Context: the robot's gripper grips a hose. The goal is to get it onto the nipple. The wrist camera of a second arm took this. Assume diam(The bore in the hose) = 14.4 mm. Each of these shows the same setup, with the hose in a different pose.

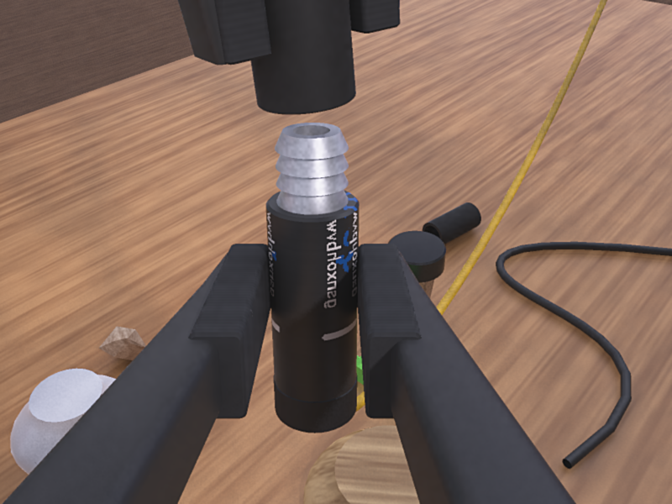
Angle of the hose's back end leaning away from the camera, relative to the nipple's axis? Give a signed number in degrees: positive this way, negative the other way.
-3

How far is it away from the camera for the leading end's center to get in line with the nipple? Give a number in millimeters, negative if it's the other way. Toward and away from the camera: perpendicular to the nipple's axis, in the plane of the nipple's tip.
-2.9

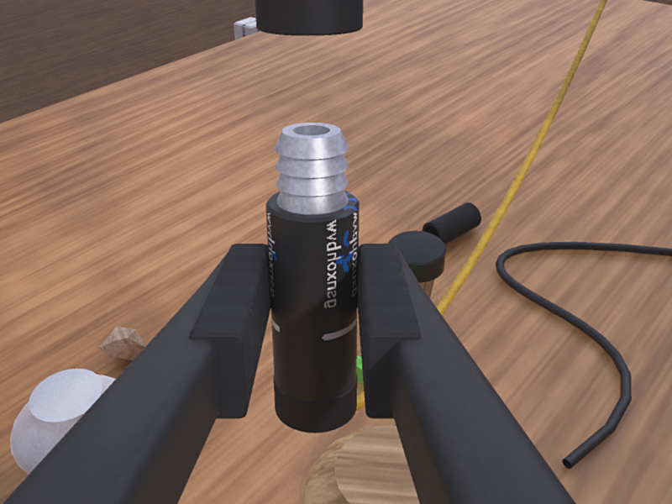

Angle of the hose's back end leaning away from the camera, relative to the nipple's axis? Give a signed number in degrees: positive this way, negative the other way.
0

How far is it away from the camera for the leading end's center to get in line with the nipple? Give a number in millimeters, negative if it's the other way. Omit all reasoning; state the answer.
0.0

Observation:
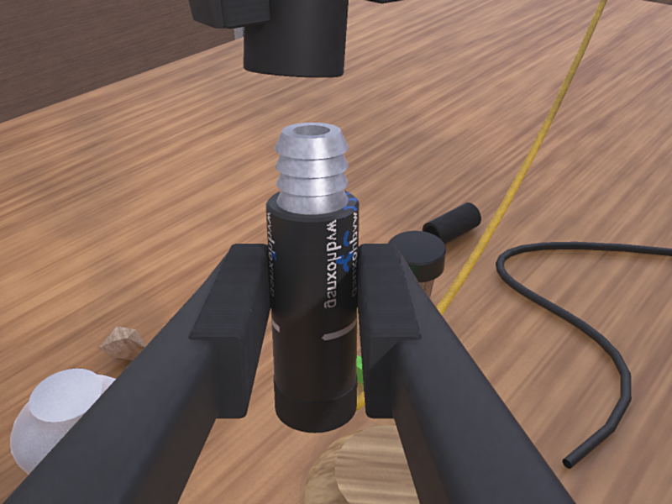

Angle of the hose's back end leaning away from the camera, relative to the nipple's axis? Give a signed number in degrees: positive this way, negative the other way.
6

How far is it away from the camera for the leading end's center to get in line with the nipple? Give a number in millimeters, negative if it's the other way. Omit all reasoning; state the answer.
-4.1

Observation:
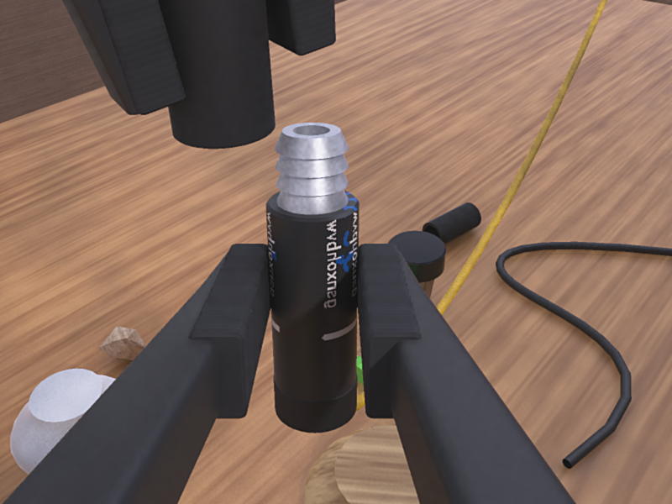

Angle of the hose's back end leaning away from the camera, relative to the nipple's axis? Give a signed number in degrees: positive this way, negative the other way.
-5

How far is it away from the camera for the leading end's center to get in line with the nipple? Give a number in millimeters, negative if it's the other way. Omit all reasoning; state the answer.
1.7

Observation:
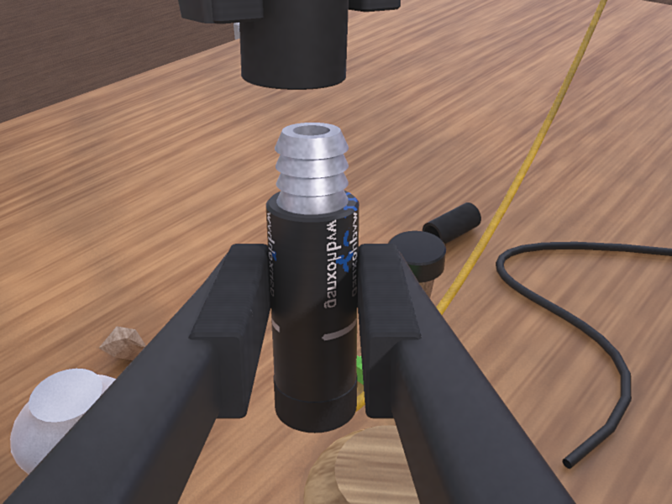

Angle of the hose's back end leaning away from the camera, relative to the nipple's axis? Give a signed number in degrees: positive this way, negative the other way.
-1

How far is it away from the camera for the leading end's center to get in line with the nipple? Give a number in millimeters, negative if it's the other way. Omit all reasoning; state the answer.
1.4

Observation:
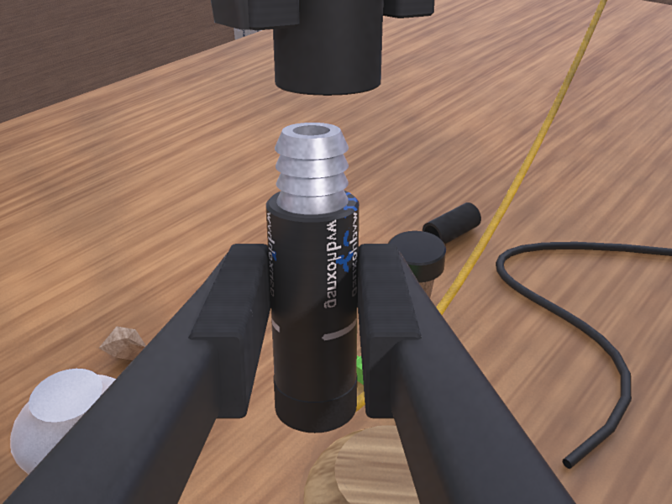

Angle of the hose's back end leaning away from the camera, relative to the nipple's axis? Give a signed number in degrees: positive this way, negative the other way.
0

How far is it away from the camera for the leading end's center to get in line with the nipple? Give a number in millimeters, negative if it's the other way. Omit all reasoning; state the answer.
4.1

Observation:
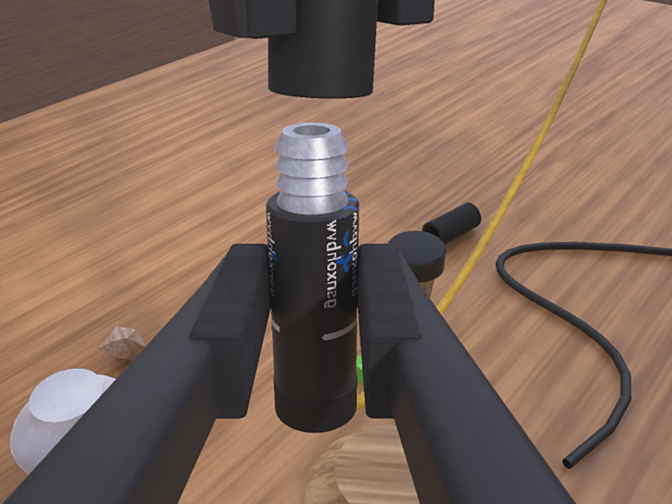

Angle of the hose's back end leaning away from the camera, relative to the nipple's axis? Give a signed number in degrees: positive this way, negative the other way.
5

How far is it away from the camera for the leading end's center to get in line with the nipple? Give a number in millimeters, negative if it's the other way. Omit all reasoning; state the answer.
3.2

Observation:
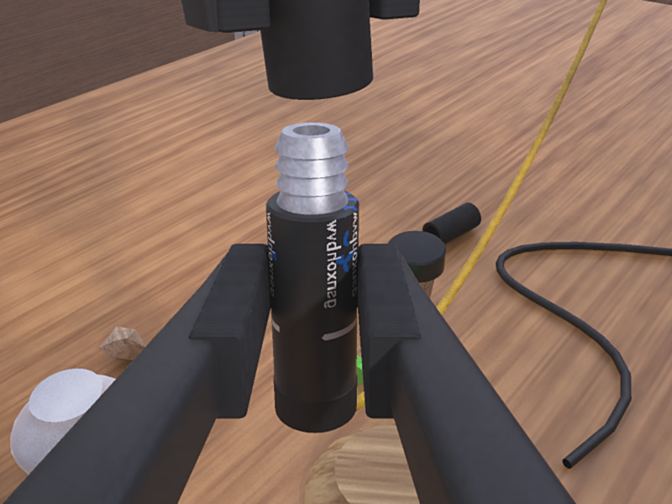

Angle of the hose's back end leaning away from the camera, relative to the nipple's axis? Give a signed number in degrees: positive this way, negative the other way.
-5

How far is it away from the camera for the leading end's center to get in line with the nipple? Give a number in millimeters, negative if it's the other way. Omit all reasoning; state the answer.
3.2
